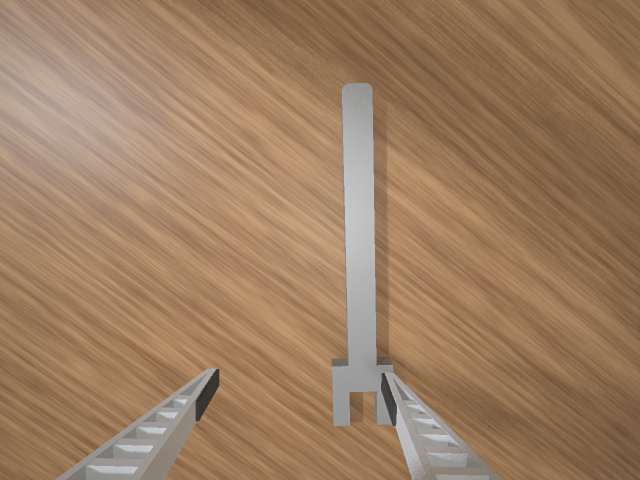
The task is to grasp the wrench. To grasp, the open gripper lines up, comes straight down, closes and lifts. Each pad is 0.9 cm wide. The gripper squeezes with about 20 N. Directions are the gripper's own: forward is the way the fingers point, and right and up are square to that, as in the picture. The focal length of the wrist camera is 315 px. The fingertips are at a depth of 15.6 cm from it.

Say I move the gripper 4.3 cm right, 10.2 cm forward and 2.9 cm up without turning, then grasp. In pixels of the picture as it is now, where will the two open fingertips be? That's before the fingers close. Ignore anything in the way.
[313, 275] and [412, 277]

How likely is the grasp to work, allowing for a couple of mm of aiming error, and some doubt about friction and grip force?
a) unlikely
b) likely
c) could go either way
b
